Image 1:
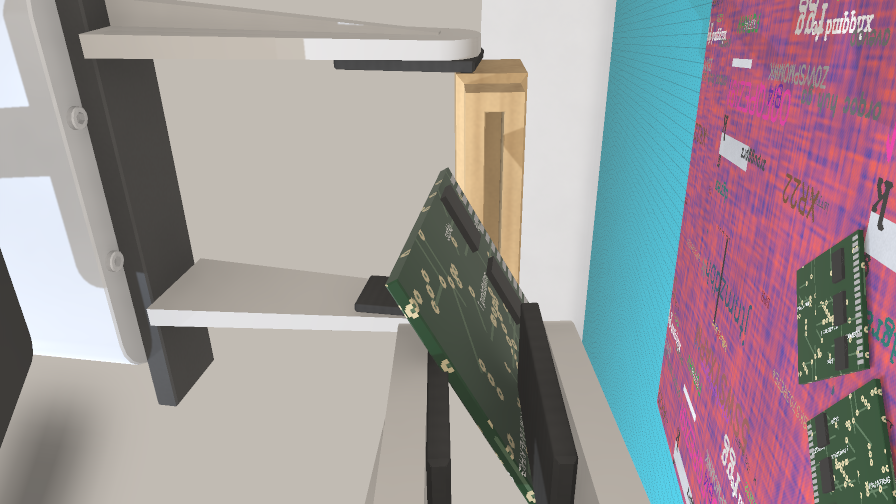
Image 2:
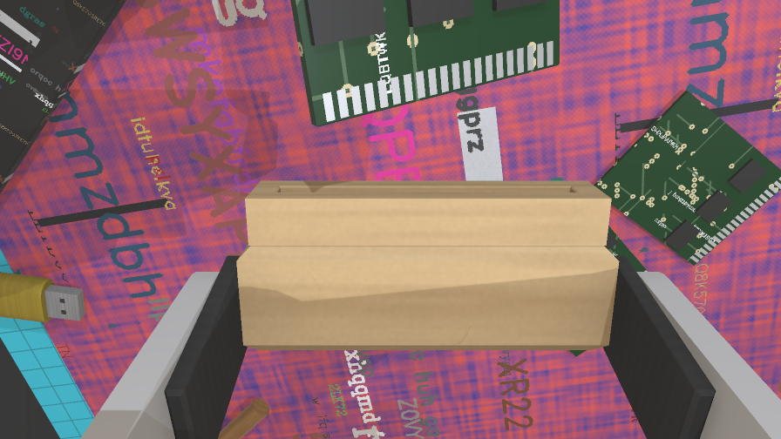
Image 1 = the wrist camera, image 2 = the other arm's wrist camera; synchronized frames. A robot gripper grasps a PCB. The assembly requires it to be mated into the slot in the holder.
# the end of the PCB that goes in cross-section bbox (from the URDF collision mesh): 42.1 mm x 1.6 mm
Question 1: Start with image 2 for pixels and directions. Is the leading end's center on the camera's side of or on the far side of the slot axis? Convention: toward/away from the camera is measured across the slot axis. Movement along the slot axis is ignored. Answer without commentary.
far side
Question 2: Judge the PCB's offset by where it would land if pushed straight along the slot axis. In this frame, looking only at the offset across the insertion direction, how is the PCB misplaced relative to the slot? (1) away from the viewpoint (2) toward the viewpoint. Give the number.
1
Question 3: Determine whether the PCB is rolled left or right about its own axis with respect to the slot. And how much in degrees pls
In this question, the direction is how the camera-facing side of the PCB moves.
right, 30°
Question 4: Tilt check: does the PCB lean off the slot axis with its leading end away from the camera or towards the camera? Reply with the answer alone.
away
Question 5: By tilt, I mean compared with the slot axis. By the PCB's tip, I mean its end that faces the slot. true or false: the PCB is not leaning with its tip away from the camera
false
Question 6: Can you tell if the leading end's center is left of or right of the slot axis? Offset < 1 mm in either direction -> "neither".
right
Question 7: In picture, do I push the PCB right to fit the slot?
No
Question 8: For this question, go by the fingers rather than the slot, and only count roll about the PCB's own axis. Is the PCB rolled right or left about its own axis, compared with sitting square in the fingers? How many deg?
right, 30°
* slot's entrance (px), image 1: [492, 221]
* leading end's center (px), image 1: [503, 267]
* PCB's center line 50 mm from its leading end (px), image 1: [490, 429]
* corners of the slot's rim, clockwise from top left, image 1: [485, 112], [504, 112], [499, 315], [482, 315]
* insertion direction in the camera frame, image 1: [-0.02, -0.45, 0.89]
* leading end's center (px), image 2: [447, 92]
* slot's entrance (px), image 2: [426, 189]
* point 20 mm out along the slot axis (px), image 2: [428, 49]
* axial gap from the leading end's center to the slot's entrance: 14 mm
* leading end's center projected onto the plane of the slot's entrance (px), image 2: [445, 187]
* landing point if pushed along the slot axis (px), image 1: [497, 234]
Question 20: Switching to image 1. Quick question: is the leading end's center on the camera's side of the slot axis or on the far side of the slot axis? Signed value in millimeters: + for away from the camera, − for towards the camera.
+3
